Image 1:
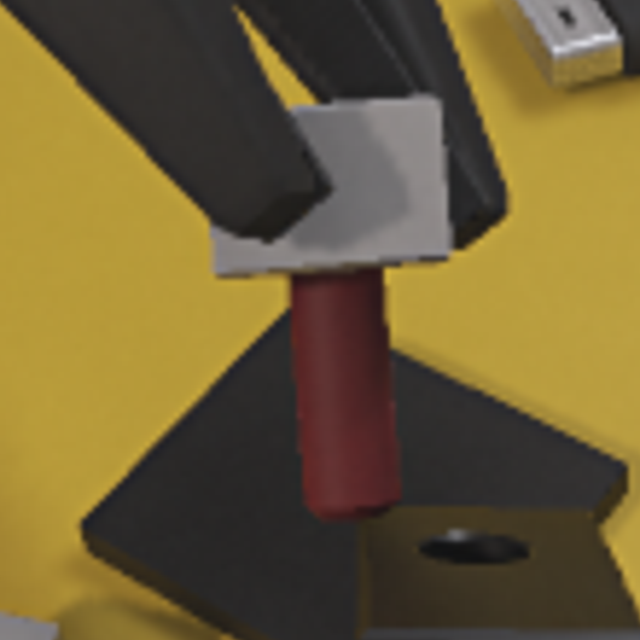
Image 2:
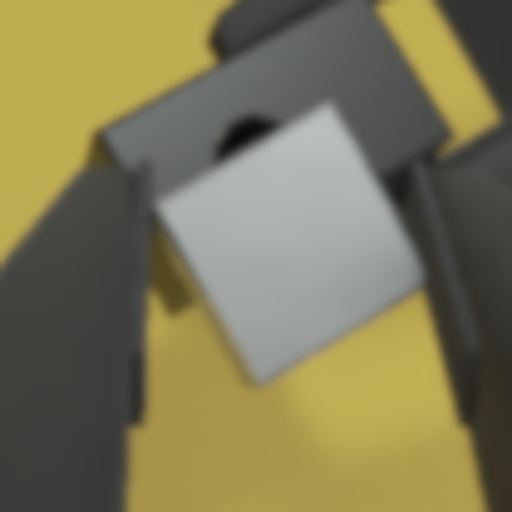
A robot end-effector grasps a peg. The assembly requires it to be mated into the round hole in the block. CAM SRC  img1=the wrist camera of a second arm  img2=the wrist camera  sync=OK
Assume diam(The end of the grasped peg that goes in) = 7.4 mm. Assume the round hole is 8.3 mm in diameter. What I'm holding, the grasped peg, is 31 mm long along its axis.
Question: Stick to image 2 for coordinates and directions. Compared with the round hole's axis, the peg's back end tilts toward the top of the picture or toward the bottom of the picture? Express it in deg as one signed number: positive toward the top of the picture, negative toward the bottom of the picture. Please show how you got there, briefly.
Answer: Tip at [254, 260]
30 mm back along its center line: [293, 245]
If it were straight, that would be at [315, 194]
The difference has a component of 50.2 px toward the bottom of the picture
At about 12.09 px/mm, that's 50.2 / 12.09 = 4.2 mm
Its back end leans asin(4.2 / 30) = 8° that way, so its tip points toward the top of the picture
So: -8
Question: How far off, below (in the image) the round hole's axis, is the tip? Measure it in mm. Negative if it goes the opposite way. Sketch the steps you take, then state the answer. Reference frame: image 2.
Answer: Tip at [254, 260], round hole at [256, 157]
Gap along the axis ≈ 0.8 mm
Pushed straight in, it lands at [252, 261]
Its miss has a component of 104.4 px toward the bottom of the picture
Scale that way ≈ 9.73 px/mm
Offset = 104.4 / 9.73 = 10.7 mm
So: +10.7
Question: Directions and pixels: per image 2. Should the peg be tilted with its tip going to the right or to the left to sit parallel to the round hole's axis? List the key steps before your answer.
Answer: Tip at [254, 260]
30 mm back along its center line: [293, 245]
If it were straight, that would be at [315, 194]
The difference has a component of 22.2 px to the left
At about 11.97 px/mm, that's 22.2 / 11.97 = 1.9 mm
Its back end leans asin(1.9 / 30) = 4° that way, so its tip points to the right
So: Left
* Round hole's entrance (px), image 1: [474, 548]
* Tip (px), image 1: [354, 515]
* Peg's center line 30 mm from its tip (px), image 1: [324, 126]
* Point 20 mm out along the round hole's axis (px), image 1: [481, 280]
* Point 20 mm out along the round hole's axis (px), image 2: [293, 103]
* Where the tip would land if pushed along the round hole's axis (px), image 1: [354, 526]
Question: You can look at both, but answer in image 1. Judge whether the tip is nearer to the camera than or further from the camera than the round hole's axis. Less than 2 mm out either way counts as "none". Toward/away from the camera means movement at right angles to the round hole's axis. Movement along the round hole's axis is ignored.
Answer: Further
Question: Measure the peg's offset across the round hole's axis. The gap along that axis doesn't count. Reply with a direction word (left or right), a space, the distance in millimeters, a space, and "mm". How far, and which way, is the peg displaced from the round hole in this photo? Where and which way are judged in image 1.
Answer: left 9.1 mm
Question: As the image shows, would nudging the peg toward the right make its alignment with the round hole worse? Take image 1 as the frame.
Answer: No
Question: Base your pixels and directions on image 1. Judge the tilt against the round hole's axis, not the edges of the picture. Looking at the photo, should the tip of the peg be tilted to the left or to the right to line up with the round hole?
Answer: To the left.
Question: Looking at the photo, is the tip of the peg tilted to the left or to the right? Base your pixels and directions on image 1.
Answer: To the right.
